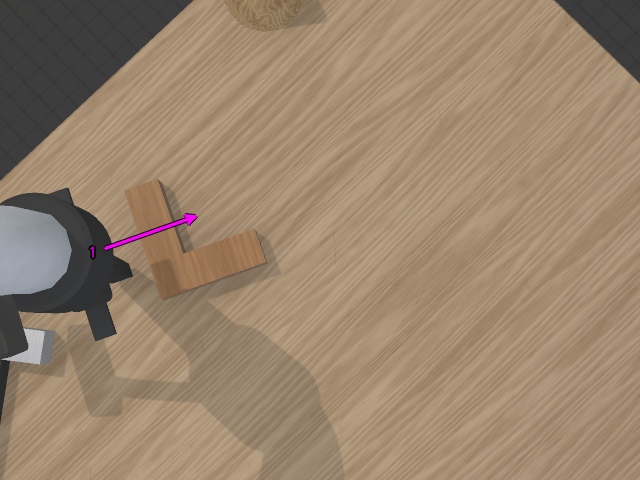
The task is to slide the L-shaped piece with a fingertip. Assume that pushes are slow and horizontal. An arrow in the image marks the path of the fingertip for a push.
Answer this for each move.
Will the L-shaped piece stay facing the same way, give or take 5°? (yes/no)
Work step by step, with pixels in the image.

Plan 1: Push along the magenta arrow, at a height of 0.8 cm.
Center of mass: (186, 247)
Path: (105, 248) to (194, 216)
Looking along the push, its line passes 2.3 cm left of the center of mass.
Pushing on the left turns it clockwise.
Answer: no
